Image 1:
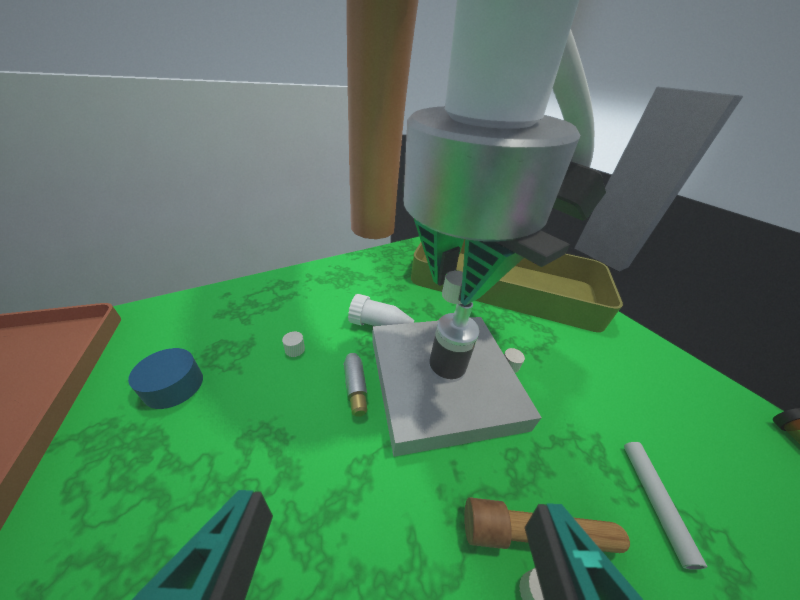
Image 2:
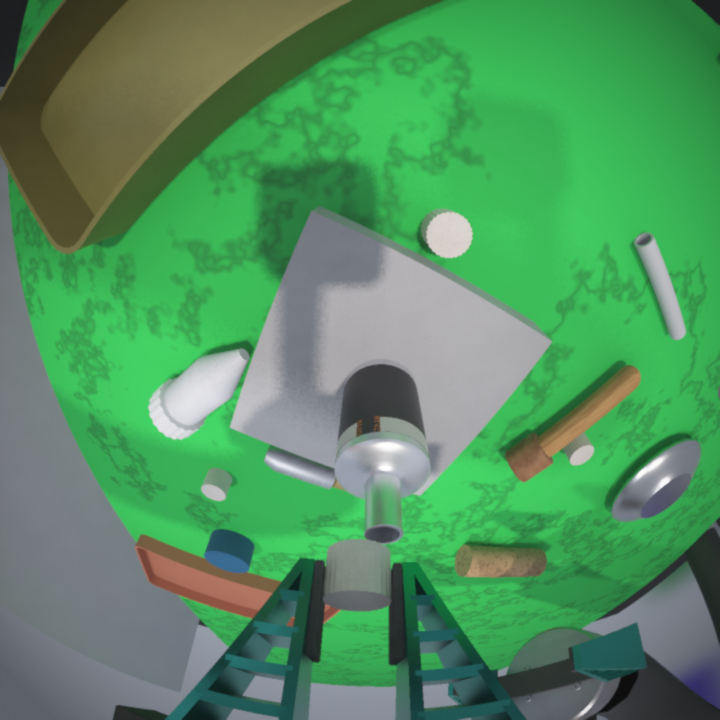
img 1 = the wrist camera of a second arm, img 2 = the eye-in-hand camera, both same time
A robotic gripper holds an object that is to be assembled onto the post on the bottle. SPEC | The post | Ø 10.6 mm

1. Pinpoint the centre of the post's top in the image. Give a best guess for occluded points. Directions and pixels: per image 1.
(465, 302)

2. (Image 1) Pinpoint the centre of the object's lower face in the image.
(454, 295)

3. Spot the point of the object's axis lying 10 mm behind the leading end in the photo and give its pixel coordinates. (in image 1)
(457, 283)

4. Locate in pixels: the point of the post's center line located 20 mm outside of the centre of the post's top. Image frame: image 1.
(472, 278)

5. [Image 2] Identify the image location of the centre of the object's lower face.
(358, 553)

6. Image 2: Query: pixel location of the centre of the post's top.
(383, 535)

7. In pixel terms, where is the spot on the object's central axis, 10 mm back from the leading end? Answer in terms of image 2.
(357, 586)

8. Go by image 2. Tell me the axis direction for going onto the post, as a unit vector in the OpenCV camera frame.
[0.03, -0.50, 0.86]

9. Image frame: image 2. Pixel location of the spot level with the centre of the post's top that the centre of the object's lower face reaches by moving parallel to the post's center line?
(359, 542)

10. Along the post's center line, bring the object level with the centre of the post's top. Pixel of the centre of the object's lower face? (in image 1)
(453, 300)

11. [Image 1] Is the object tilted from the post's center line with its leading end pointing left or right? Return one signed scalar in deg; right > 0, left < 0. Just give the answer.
0

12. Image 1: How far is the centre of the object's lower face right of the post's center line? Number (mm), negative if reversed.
-7.9

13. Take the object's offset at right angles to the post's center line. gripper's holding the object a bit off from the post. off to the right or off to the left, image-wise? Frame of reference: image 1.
to the left
